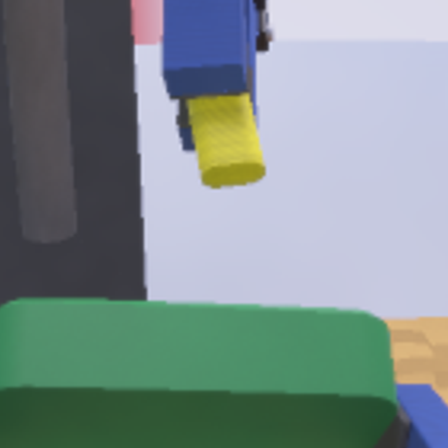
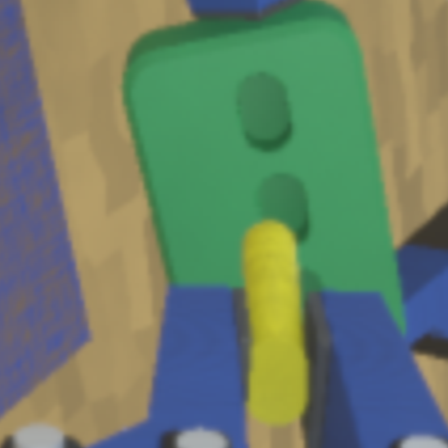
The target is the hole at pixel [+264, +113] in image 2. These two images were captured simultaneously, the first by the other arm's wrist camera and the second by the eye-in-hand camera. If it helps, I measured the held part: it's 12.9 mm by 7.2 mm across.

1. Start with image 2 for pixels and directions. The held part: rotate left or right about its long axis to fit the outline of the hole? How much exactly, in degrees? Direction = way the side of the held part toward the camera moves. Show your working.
Across its tip, its midline runs from [243, 263] to [295, 261]
Matched to the hole, that would run from [244, 266] to [294, 258]
So it's rolled about 9° right
Answer: left, 9°
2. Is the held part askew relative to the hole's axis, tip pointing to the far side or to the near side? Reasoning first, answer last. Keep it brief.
If it were straight, the held part would be seen about 25° from end-on
It's seen about 30° from end-on
Its back end leans 30 - 25 = 5° to the far side, so its tip points to the near side
Answer: near side
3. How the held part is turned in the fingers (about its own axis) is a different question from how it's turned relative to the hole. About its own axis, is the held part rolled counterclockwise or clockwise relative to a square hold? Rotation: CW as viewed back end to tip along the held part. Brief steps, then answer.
Across its tip, its midline runs from [243, 263] to [295, 261]
Square in the fingers, that would run from [243, 261] to [294, 263]
So it's rolled about 5° counterclockwise
Answer: counterclockwise
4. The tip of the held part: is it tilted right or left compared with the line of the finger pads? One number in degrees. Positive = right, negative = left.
2
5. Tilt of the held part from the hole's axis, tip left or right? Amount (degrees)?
right, 2°
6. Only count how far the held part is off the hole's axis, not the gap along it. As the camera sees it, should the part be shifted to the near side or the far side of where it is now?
the near side
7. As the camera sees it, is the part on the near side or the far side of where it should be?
the far side
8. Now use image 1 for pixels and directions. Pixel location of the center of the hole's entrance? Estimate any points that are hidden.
[292, 352]
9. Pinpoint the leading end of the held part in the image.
[233, 175]
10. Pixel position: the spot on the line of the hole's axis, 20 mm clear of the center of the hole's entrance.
[285, 255]
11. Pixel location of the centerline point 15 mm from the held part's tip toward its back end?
[222, 119]
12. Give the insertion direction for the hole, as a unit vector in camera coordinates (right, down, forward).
[-0.02, 0.93, -0.38]
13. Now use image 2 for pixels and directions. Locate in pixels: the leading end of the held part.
[269, 262]
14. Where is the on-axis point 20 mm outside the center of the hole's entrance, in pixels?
[271, 155]
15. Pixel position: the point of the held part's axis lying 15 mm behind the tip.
[272, 321]
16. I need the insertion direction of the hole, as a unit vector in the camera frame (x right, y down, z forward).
[0.00, -0.51, 0.86]
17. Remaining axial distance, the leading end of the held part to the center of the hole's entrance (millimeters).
40.1 mm
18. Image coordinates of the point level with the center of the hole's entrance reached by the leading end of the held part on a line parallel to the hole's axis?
[256, 162]
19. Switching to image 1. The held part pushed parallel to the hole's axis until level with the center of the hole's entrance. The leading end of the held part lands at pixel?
[244, 358]
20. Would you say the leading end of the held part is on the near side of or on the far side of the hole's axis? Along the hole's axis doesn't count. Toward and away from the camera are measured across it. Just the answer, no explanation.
far side
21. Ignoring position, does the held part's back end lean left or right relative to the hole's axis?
left
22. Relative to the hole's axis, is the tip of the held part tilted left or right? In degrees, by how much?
right, 6°
